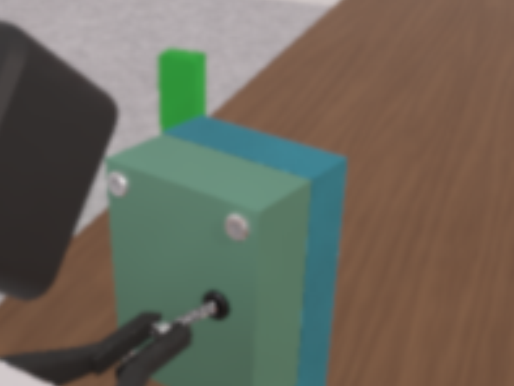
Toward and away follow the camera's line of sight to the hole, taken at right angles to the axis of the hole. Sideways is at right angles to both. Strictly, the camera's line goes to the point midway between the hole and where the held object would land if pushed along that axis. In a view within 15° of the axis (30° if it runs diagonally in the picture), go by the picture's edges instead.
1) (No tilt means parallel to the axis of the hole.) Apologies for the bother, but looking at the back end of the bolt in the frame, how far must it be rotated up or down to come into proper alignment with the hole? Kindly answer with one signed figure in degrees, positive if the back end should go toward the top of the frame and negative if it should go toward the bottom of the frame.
-6°
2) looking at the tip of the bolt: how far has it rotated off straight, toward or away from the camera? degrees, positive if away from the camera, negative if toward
-6°
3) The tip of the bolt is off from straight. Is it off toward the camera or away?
toward
